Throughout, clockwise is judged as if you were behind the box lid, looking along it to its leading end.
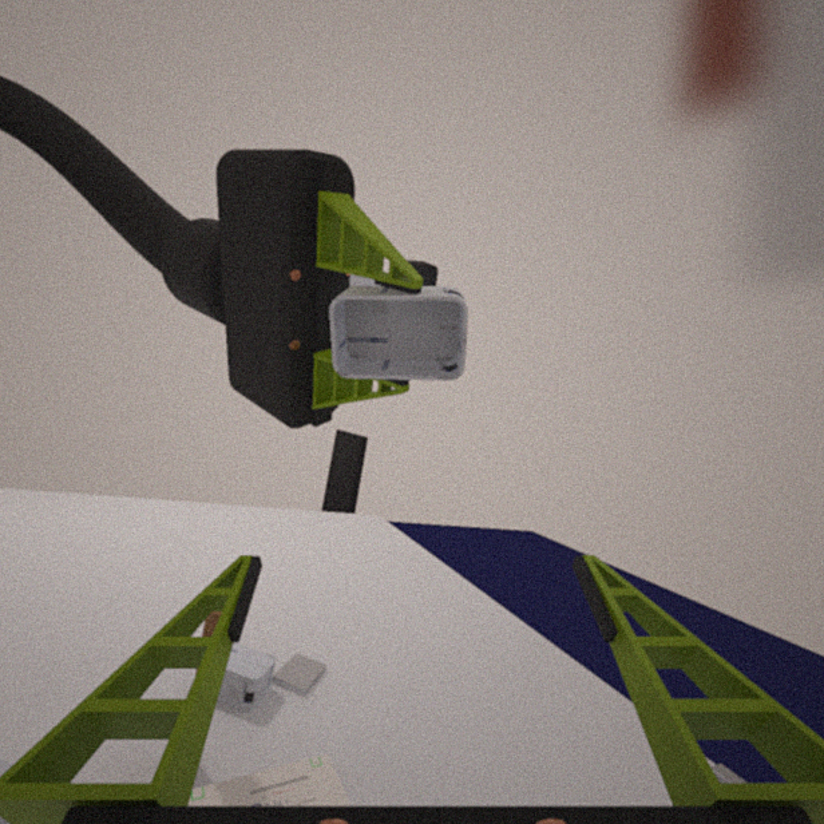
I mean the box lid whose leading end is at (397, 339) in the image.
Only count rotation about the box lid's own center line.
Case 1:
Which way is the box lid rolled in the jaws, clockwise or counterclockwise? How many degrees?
clockwise, 6 degrees
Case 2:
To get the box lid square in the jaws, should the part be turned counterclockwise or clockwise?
counterclockwise
